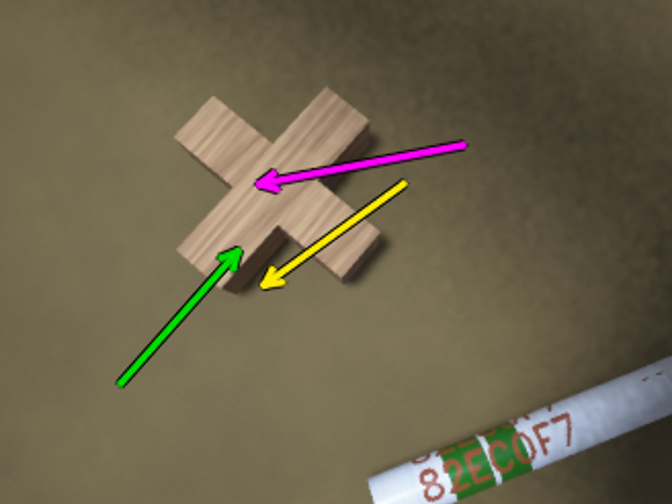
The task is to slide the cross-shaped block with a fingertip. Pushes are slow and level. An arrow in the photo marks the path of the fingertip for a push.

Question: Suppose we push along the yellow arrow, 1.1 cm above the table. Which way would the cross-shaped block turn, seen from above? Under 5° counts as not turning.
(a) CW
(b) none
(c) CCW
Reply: a
